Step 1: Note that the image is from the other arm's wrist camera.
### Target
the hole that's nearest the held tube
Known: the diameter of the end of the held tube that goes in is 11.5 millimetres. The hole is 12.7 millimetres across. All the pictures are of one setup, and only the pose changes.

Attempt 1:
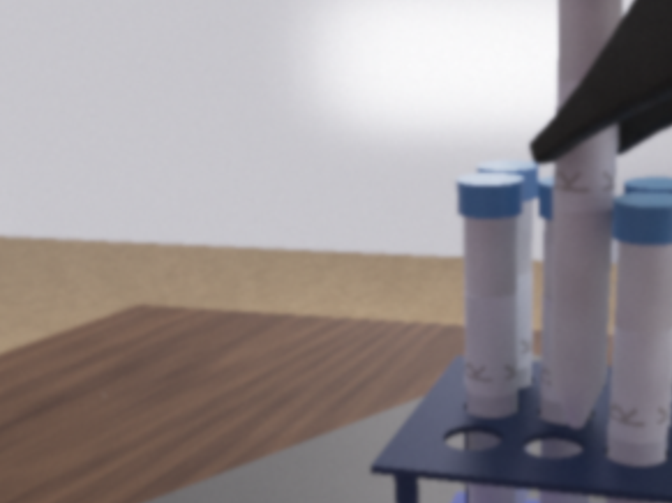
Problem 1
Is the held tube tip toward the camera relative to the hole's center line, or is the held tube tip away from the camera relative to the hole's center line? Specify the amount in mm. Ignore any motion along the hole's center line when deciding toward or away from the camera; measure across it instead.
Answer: away, 3.3 mm
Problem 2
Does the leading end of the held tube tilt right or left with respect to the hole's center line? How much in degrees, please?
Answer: 0.0°
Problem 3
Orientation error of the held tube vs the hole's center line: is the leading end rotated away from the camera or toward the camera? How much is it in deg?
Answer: 0.0°
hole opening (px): x=553, y=444
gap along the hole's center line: 3.1 mm

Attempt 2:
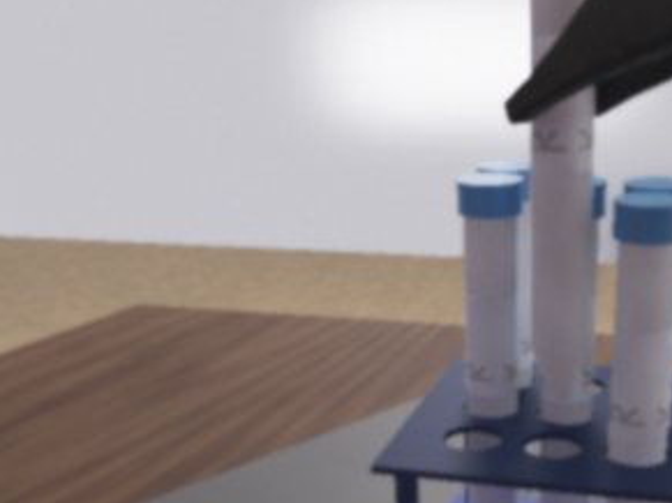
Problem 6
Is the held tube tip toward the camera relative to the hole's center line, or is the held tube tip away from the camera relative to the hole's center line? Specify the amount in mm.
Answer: toward, 1.6 mm
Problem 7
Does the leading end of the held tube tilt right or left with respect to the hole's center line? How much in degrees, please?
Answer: right, 1.0°
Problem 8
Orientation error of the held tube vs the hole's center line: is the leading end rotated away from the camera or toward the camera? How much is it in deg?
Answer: toward, 1.1°
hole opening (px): x=553, y=444
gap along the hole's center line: 10.8 mm

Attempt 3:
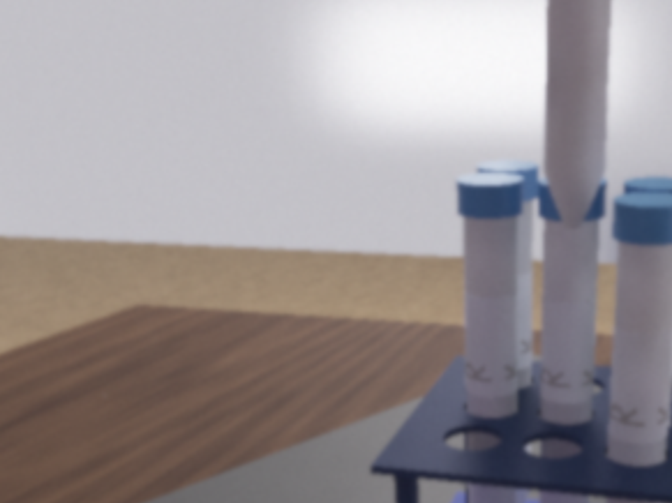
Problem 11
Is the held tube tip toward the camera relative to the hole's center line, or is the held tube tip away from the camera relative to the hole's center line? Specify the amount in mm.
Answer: away, 1.5 mm
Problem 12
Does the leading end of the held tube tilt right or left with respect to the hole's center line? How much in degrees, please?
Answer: left, 0.1°
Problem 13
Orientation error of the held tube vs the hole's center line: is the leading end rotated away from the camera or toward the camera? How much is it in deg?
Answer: toward, 0.6°
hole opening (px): x=553, y=444
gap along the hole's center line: 45.0 mm

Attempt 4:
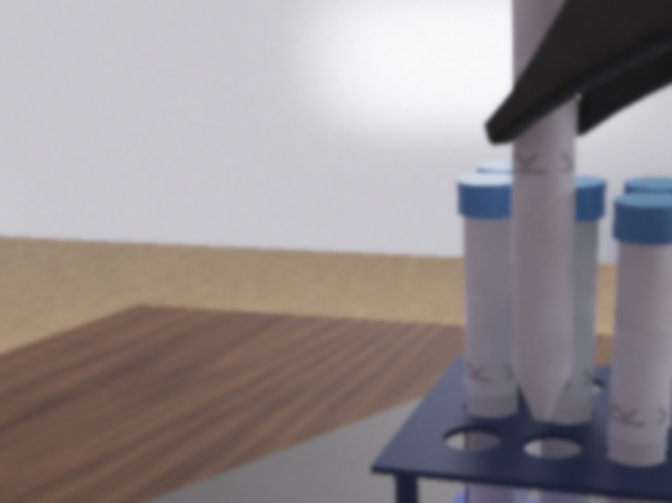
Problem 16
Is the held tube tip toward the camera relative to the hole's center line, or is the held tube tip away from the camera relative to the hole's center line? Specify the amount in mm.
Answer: toward, 3.6 mm
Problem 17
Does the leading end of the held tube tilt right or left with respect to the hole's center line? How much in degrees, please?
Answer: right, 0.4°
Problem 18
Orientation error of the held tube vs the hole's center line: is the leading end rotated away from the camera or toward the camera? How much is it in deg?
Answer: away, 0.3°
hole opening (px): x=553, y=444
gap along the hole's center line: 7.5 mm

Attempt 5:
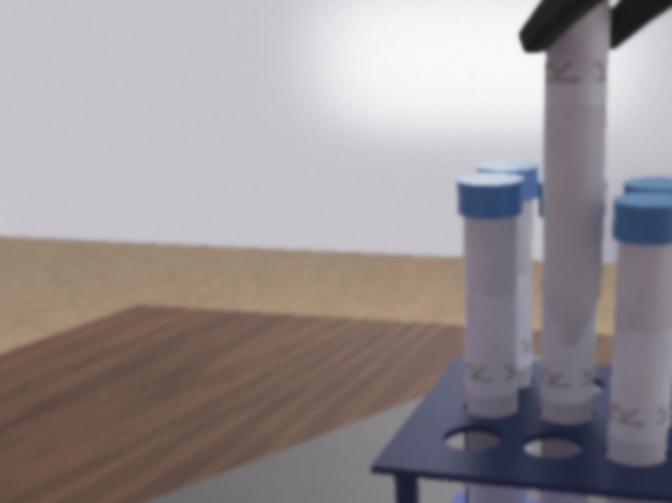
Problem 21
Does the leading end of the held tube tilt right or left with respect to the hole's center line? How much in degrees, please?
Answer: right, 0.5°
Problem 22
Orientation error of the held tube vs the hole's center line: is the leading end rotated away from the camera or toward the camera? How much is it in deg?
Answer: toward, 1.6°
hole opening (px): x=553, y=444
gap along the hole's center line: 22.0 mm

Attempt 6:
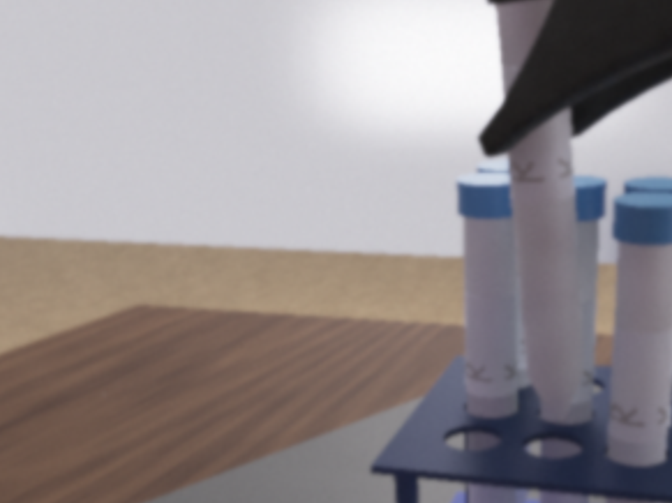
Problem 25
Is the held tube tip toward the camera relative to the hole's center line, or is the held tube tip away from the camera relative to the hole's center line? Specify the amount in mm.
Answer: toward, 1.6 mm
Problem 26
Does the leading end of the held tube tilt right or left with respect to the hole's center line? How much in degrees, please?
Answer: right, 4.9°
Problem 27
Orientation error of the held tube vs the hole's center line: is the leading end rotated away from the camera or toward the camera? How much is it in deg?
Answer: away, 3.3°
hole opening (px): x=553, y=444
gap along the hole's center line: 6.9 mm

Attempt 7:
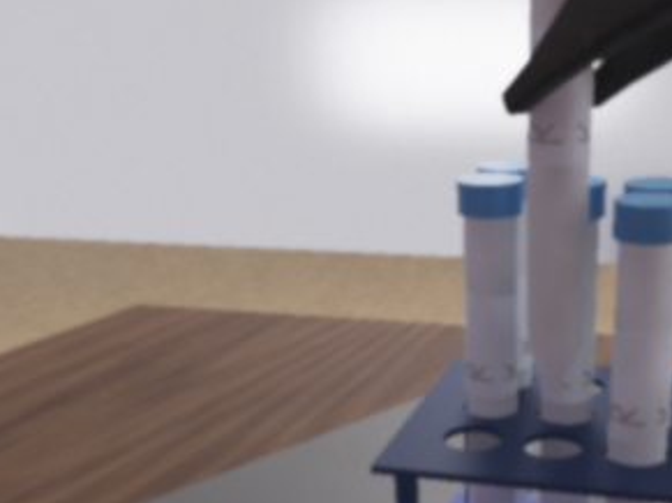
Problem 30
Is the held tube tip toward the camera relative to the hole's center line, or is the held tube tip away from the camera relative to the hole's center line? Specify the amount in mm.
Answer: 0.0 mm
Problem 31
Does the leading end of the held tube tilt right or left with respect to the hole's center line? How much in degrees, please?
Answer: 0.0°
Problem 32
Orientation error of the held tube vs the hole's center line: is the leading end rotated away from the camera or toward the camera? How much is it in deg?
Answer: 0.0°
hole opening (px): x=553, y=444
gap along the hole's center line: 12.1 mm

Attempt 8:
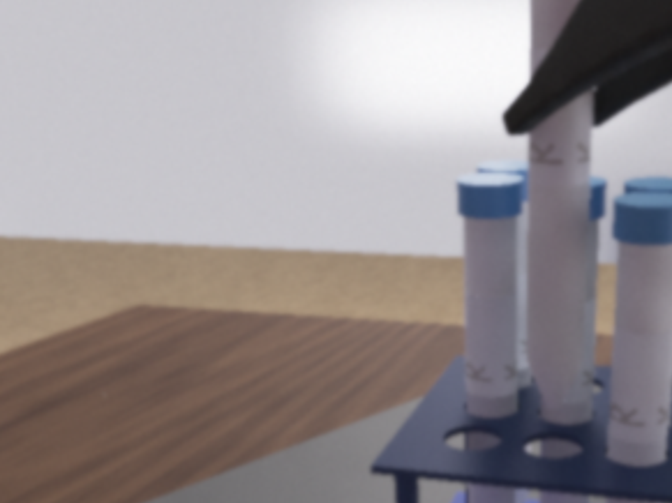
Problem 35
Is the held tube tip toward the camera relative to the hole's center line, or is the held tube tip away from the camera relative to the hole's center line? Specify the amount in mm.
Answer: 0.0 mm
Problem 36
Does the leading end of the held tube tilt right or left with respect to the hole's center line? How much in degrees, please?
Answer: 0.0°
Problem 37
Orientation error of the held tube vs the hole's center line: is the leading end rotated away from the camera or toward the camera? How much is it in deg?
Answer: 0.0°
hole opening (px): x=553, y=444
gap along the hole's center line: 8.6 mm
